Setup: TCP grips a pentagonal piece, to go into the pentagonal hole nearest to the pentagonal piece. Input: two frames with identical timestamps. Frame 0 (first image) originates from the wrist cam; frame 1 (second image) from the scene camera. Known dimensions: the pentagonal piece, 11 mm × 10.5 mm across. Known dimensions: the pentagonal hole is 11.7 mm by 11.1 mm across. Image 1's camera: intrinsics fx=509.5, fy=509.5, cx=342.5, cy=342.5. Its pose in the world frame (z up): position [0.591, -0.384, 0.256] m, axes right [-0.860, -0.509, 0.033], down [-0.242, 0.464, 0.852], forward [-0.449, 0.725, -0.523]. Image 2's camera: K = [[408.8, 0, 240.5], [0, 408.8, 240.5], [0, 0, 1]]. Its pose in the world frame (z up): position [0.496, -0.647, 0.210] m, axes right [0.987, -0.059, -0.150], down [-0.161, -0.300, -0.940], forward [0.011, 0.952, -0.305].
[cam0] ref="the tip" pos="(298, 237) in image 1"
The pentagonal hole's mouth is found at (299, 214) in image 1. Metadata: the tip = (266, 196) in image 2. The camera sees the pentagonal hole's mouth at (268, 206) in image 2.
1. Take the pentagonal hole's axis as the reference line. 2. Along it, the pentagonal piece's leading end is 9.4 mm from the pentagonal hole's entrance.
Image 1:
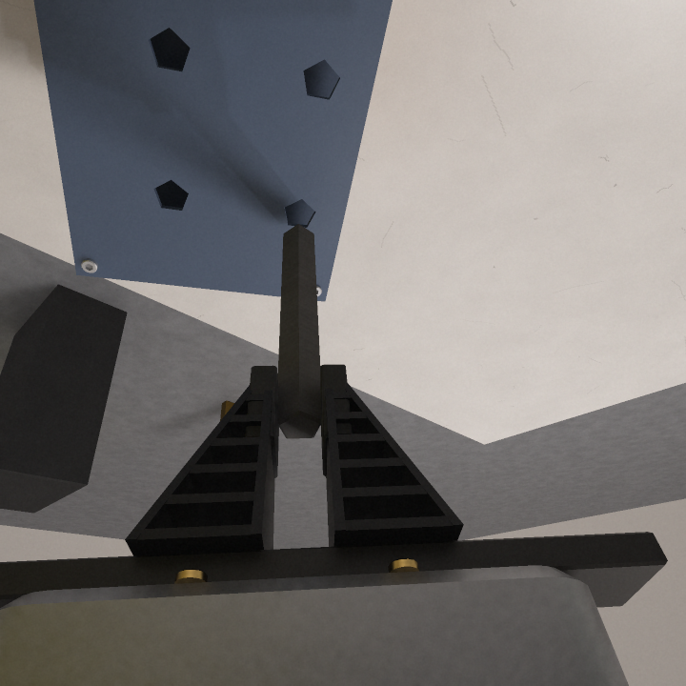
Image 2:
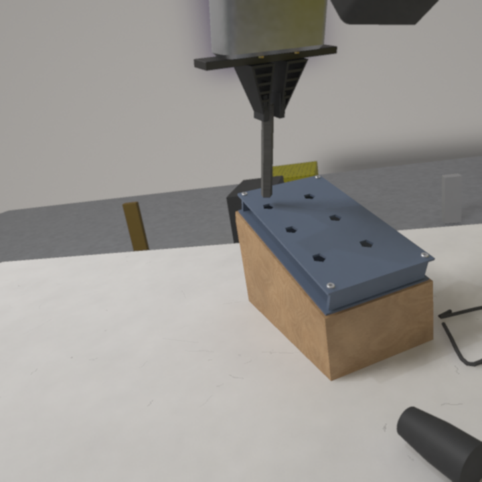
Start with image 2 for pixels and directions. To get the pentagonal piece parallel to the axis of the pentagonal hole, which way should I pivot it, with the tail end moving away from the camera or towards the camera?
Towards
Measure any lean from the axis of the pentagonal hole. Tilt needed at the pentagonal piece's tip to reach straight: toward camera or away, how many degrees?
Away, 2°
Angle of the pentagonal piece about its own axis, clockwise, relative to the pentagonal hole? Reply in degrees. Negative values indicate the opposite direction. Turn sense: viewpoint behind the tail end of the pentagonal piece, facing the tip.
-10
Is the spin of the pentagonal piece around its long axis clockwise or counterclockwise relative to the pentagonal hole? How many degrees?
Counterclockwise, 10 deg
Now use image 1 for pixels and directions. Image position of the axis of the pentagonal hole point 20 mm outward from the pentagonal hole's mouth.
(301, 241)
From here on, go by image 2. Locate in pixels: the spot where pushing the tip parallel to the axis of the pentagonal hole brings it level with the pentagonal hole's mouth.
(266, 204)
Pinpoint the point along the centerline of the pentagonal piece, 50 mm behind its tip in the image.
(267, 145)
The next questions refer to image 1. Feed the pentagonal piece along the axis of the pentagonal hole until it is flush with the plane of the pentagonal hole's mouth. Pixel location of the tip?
(298, 224)
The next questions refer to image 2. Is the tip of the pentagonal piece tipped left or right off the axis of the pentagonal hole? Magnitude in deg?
Left, 1 deg
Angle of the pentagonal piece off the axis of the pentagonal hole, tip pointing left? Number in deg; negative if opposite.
+1
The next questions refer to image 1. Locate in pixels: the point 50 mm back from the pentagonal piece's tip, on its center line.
(299, 327)
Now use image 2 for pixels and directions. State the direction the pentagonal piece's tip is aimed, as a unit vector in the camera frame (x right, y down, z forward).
[0.02, 0.85, 0.53]
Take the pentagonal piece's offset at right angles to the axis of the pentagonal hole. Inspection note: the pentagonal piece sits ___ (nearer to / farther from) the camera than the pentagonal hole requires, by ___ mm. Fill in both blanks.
Farther from, 4 mm
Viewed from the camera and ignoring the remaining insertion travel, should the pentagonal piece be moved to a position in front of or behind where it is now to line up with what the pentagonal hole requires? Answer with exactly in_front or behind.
in_front
